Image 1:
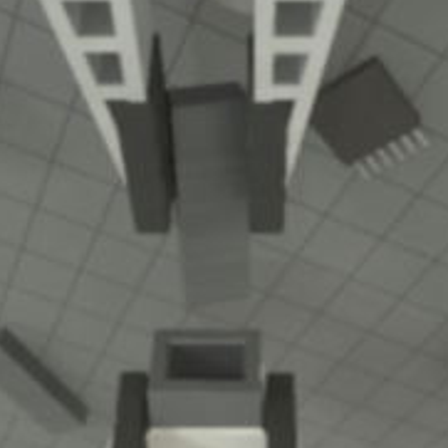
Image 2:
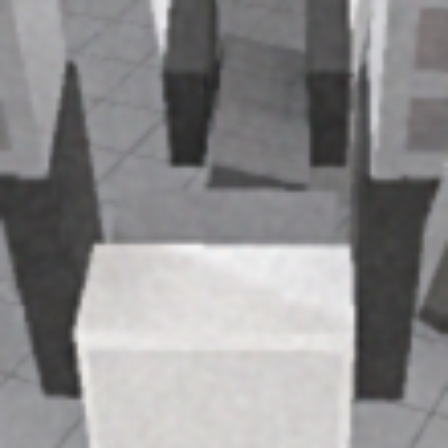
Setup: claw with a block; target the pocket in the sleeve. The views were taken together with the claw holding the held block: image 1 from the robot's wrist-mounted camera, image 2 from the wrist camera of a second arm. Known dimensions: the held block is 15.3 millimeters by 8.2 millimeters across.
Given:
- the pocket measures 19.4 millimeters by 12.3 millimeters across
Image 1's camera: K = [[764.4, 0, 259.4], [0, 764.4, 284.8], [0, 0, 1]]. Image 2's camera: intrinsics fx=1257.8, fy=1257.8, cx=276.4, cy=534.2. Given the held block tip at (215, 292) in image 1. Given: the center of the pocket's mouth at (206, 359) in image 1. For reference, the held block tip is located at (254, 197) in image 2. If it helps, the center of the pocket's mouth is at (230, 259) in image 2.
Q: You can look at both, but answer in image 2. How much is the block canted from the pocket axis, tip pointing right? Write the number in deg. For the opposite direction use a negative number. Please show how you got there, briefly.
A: Tip at (254, 197)
50 mm back along its center line: (260, 69)
If it were straight, that would be at (262, 59)
The difference has a component of 1.8 px left
At about 5.49 px/mm, that's 1.8 / 5.49 = 0.3 mm
Its tail end leans asin(0.3 / 50) = 0° that way
Final answer: 0
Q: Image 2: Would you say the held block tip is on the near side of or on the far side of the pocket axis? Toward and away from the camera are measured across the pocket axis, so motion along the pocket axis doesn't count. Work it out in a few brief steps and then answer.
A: Image 2: tip at (254, 197), pocket at (230, 259)
Image 1: tip at (215, 292), pocket at (206, 359)
Let g be the gap along the axis, d the offset away from image 2's camera, and s the offset to the right in image 2
s ≈ 2.9 mm
In image 2 it looks 9.6 mm out along the axis: 0.53 g - 0.85 d + 0.01 s = 9.6
In image 1 it looks 16.0 mm out along the axis: 0.66 g + 0.75 d = 16.0
Solving: g = 21.7 mm, d = 2.3 mm
Final answer: far side
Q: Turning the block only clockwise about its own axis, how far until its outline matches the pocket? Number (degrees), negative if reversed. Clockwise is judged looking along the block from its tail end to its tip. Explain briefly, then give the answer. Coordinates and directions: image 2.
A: Across its tip, its midline runs from (206, 186) to (303, 208)
Matched to the pocket, that would run from (205, 197) to (304, 197)
So it's rolled about 14° counterclockwise
Final answer: 14
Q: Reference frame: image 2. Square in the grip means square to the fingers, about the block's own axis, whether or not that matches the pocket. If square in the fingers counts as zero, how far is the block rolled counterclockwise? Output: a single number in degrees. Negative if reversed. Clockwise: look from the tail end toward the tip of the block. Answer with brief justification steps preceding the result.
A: Across its tip, its midline runs from (206, 186) to (303, 208)
Square in the fingers, that would run from (205, 197) to (304, 197)
So it's rolled about 14° counterclockwise
Final answer: 14
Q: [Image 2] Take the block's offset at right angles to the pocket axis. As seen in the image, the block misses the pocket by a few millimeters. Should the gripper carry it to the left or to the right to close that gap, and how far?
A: To the left, 2.9 mm
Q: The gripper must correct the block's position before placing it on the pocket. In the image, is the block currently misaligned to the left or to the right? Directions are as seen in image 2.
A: To the right
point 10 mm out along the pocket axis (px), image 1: (204, 332)
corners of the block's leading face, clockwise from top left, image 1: (180, 286), (242, 276), (249, 298), (186, 308)
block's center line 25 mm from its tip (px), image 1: (211, 207)
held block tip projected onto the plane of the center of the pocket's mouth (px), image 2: (250, 274)
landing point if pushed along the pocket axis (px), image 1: (217, 352)
